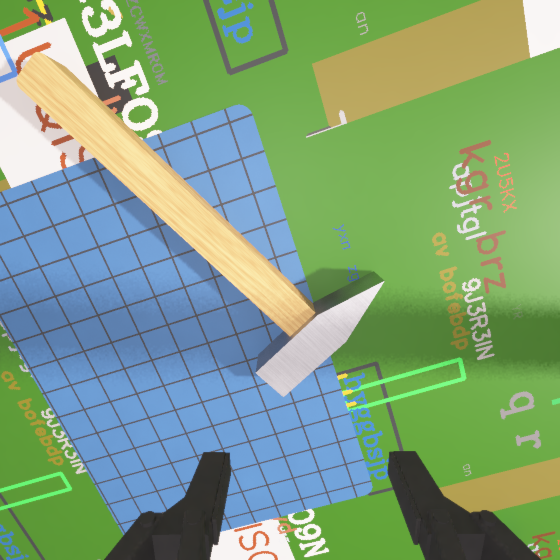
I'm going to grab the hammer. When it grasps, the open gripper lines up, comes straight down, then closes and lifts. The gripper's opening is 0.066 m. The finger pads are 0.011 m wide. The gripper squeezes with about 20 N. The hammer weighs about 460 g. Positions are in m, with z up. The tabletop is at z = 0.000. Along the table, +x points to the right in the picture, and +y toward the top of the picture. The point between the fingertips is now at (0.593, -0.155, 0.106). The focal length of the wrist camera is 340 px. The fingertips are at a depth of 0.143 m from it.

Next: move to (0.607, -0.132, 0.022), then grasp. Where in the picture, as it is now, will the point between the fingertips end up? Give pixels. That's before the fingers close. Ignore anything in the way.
(323, 331)

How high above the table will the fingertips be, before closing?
0.022 m

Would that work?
Yes.
